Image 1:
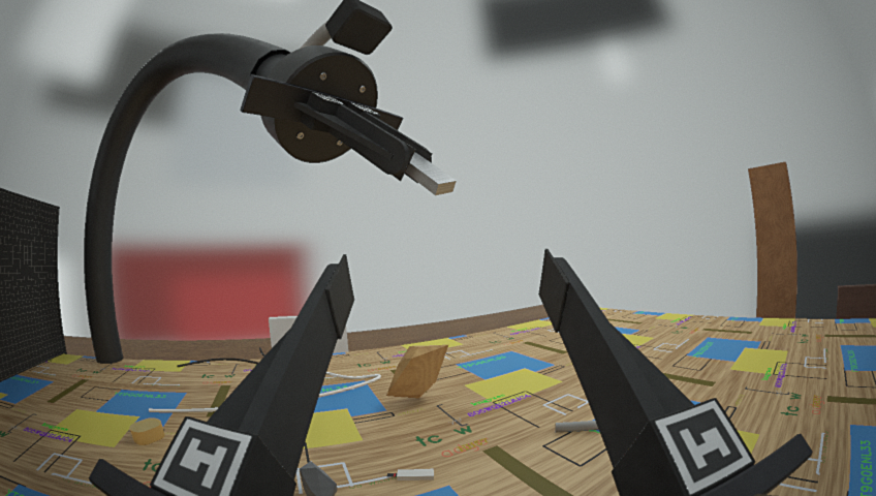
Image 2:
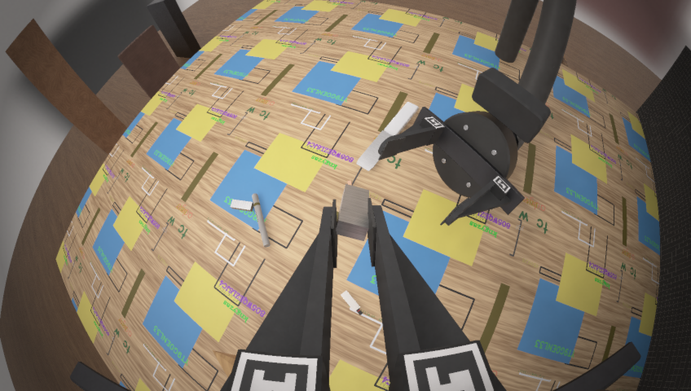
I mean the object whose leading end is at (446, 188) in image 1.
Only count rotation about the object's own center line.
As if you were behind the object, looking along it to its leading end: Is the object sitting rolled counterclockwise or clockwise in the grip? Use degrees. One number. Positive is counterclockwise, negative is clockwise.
-16
